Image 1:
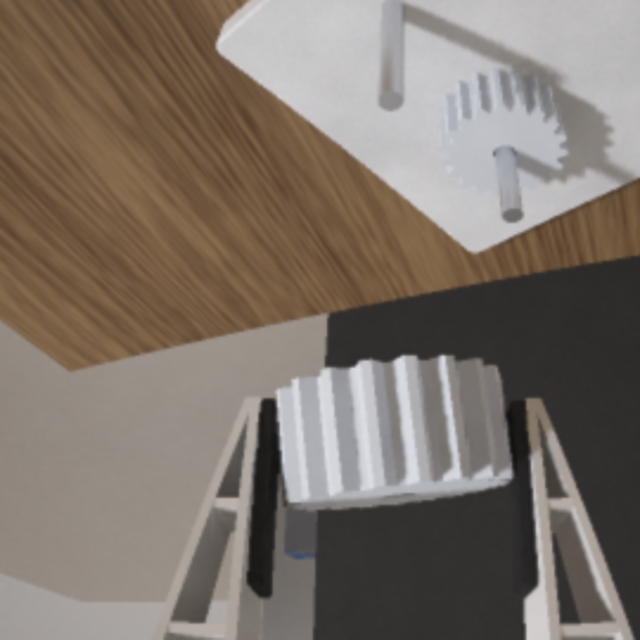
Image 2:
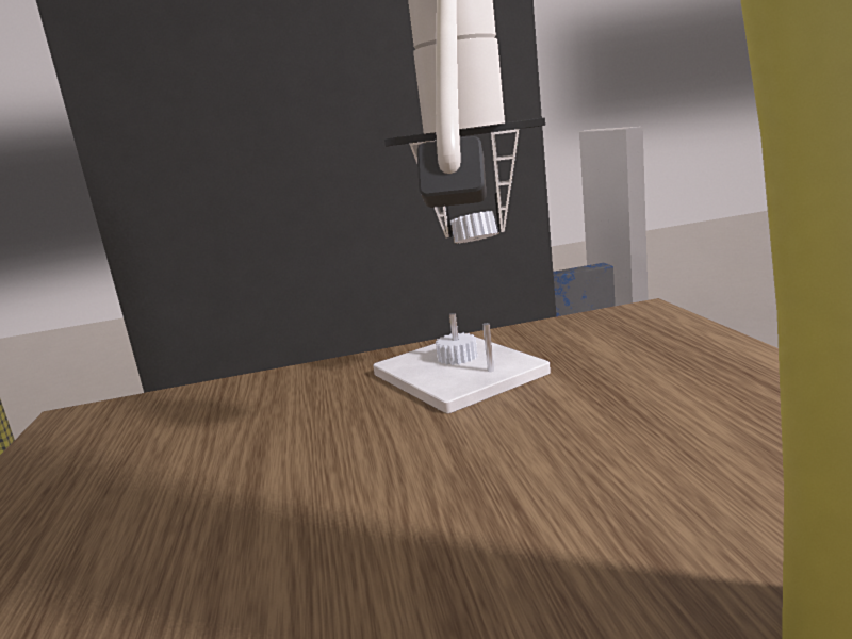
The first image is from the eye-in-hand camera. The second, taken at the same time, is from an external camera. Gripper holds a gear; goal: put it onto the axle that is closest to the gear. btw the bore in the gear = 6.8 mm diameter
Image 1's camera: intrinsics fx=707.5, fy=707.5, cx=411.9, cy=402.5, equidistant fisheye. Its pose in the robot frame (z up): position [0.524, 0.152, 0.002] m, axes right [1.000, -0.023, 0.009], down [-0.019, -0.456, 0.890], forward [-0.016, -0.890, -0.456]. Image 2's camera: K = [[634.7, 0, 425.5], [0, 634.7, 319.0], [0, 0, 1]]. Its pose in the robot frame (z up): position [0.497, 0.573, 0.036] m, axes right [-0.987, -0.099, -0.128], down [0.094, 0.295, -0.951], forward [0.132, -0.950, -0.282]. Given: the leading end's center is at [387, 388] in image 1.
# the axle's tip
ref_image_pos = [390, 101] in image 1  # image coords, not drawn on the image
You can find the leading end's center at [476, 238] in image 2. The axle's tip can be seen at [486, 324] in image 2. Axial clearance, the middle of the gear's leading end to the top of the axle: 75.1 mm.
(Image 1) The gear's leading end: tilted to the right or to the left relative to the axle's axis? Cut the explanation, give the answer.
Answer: Left

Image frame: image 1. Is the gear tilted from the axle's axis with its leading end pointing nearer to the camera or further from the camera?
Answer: Nearer

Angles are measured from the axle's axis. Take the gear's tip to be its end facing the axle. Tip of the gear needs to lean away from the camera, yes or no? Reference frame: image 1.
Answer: Yes

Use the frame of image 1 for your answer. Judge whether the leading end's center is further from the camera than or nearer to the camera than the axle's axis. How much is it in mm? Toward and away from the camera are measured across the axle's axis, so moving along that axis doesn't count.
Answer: Further, 0.7 mm
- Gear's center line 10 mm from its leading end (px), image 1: [394, 447]
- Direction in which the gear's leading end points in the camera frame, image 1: [-0.12, -0.97, 0.21]
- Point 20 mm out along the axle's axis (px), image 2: [483, 301]
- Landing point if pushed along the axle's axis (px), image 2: [485, 323]
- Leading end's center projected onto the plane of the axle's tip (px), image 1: [391, 103]

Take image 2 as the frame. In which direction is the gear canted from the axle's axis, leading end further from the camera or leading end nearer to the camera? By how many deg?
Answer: Nearer, 15°
